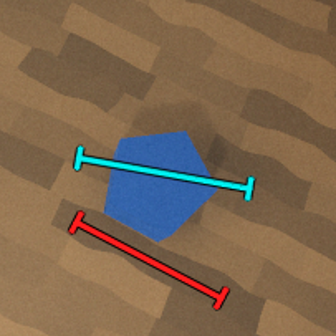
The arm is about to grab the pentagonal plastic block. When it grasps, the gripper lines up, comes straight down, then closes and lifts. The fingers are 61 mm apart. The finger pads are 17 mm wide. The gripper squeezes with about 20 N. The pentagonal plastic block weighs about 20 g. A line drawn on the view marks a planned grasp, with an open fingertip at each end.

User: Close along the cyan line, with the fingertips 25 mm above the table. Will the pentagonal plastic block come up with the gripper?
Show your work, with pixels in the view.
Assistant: Open fingertips: [78, 158] and [249, 188]
Way in: clear.
Between the pads: nothing. They close 3 mm short of it.
Answer: No
